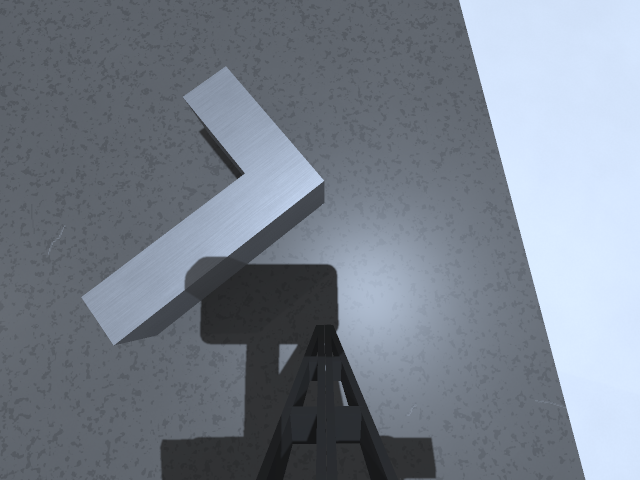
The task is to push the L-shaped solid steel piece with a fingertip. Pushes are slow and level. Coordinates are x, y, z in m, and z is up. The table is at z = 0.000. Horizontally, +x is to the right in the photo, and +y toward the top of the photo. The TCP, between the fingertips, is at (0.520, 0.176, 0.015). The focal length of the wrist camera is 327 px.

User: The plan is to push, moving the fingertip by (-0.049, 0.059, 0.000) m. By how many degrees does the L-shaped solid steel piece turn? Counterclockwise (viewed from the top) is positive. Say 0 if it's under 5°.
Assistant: 0

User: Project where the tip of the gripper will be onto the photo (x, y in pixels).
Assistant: (218, 198)

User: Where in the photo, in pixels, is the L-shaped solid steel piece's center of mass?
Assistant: (226, 209)

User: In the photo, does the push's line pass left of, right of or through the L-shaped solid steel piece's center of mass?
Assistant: Through it

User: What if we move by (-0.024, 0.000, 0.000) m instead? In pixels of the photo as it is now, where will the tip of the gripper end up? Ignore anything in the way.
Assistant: (268, 330)

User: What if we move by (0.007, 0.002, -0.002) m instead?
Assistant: (341, 324)

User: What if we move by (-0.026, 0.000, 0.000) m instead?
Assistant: (264, 330)
